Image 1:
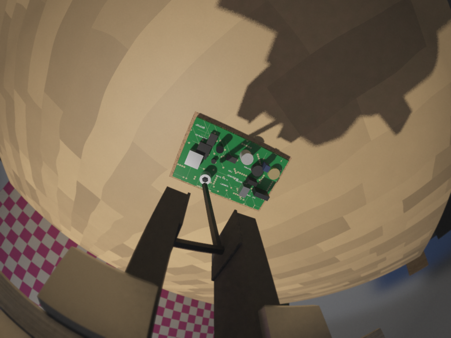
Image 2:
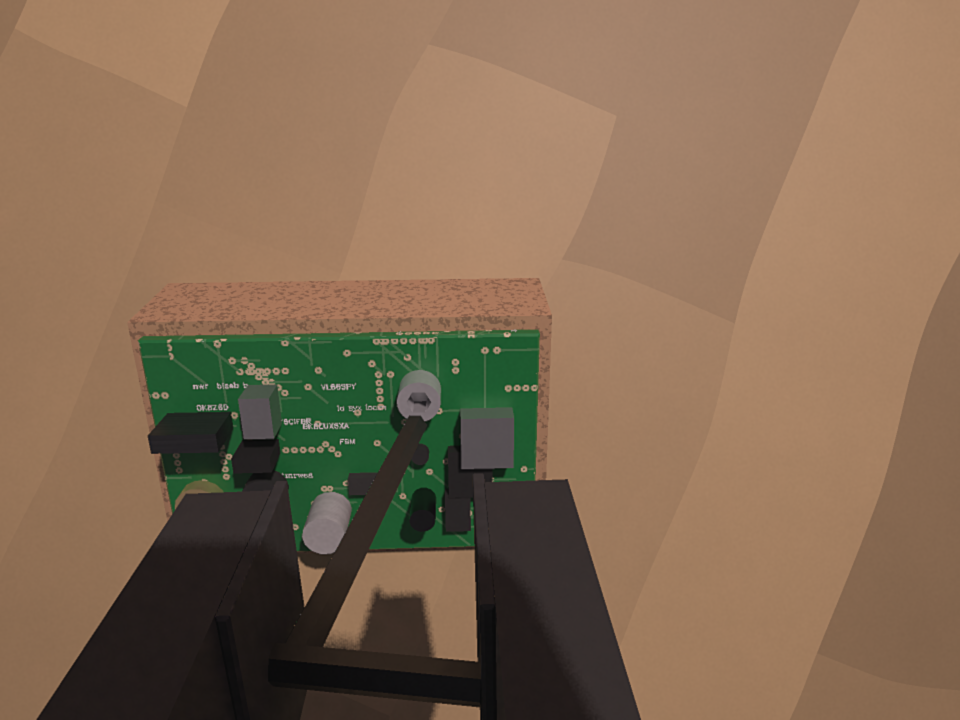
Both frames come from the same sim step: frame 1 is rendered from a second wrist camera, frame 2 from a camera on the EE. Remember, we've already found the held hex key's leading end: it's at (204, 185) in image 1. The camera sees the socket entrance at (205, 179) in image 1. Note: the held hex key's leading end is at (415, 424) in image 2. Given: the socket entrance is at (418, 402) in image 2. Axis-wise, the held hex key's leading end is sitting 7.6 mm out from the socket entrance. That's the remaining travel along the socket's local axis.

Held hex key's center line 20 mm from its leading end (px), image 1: (208, 206)
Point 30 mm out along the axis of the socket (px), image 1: (201, 206)
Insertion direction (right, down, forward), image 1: [-0.04, -0.36, 0.93]
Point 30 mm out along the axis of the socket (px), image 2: (408, 507)
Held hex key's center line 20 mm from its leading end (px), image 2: (379, 495)
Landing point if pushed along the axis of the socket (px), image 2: (418, 403)
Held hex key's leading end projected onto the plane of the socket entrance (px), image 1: (205, 179)
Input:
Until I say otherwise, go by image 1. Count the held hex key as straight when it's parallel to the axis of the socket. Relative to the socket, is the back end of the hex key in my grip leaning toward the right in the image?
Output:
Yes
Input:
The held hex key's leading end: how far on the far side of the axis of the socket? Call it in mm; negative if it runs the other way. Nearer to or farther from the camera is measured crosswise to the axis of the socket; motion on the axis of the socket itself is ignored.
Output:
-0.1
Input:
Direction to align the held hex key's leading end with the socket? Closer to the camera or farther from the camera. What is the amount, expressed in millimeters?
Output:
0.1 mm farther
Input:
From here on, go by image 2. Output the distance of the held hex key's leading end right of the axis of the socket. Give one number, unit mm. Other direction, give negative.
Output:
-0.1
